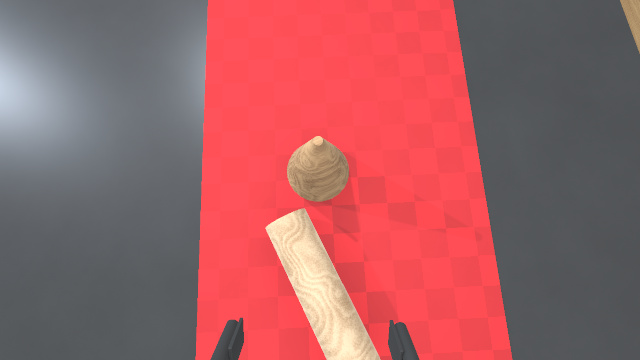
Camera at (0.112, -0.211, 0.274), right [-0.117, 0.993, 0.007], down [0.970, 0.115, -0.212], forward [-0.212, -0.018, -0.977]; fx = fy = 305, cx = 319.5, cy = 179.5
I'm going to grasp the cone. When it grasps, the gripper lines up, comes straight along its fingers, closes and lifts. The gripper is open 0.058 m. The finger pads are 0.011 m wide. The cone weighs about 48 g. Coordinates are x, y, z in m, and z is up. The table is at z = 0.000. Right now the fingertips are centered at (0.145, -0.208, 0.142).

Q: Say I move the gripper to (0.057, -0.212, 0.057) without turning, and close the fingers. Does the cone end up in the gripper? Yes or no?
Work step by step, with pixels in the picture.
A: Open fingertips: (285, 168) and (364, 170)
Their height above the table: 0.057 m
Way in: clear.
The fingers overlap it by 0.003 m from their tips.
They only catch its edge, so the first finger pushes it aside.
Answer: No
